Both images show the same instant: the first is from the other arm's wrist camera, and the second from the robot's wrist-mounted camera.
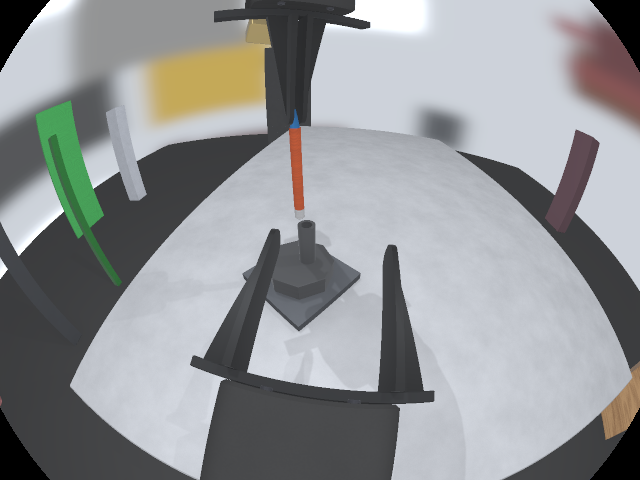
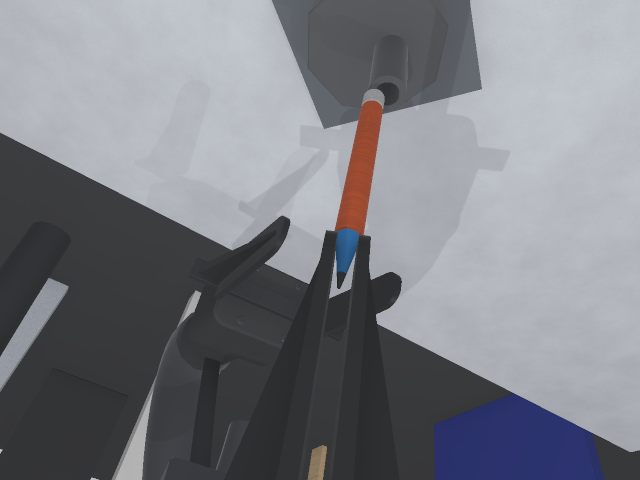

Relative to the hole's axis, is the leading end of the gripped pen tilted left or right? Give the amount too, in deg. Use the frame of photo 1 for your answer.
right, 1°
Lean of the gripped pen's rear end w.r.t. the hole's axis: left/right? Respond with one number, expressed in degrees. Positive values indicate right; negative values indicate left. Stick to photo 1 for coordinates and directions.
-1
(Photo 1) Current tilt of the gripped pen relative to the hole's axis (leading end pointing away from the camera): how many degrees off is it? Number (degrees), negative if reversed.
2
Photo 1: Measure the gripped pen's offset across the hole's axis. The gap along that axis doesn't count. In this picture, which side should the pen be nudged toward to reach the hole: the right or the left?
It should be nudged toward the right.
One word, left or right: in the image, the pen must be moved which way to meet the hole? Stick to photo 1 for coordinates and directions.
right
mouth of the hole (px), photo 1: [306, 224]
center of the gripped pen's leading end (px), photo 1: [299, 217]
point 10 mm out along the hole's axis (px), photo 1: [306, 216]
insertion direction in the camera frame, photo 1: [-0.01, 0.79, 0.61]
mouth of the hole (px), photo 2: [387, 94]
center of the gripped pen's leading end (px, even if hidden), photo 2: [374, 97]
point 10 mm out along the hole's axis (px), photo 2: [386, 104]
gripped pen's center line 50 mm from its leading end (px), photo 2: [361, 164]
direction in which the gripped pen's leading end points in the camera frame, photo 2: [0.17, -0.72, 0.67]
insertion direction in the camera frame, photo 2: [0.14, -0.71, 0.69]
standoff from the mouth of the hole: 9.3 mm
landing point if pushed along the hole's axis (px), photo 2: [375, 87]
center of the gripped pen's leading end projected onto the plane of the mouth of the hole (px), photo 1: [300, 224]
